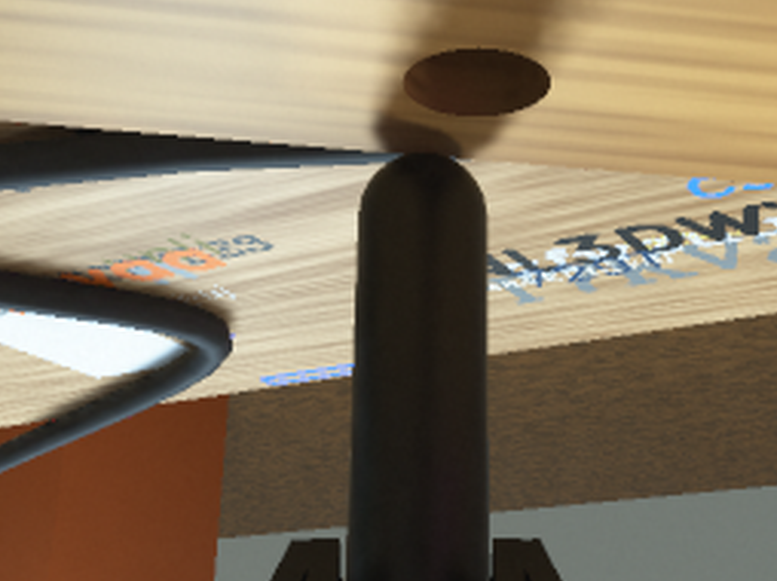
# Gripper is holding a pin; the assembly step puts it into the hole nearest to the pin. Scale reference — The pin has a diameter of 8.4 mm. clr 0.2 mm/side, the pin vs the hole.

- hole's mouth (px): [477, 84]
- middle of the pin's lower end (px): [423, 158]
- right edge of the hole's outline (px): [551, 84]
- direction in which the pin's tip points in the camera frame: [0.00, -0.91, 0.41]
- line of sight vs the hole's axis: 62 deg
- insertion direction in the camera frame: [0.00, -0.90, 0.43]
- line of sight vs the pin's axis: 67 deg
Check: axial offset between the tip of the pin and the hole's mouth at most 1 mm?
yes
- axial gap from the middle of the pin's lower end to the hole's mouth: 0 mm
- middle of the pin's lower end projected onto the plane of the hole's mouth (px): [423, 155]
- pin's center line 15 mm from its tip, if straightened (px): [420, 379]
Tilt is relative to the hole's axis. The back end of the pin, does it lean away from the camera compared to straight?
Yes
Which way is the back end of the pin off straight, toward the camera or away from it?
Away from the camera, by 2°.
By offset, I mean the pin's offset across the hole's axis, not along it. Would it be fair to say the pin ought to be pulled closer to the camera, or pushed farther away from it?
pulled
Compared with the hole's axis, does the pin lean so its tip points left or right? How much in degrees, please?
0 deg
